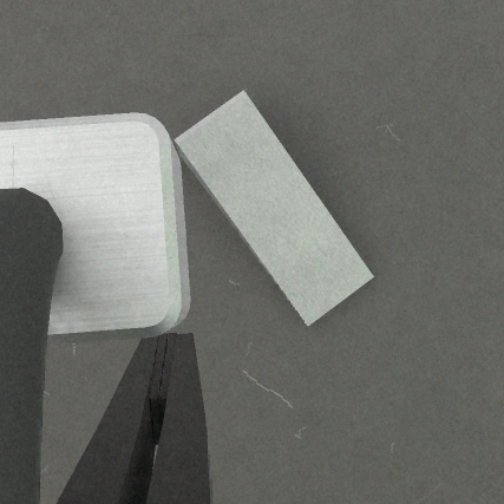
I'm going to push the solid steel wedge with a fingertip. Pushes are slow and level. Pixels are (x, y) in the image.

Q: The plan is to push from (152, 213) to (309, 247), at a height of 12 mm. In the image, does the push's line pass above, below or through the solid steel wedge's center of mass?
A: Below it

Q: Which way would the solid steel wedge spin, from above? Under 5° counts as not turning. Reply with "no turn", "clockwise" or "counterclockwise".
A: counterclockwise
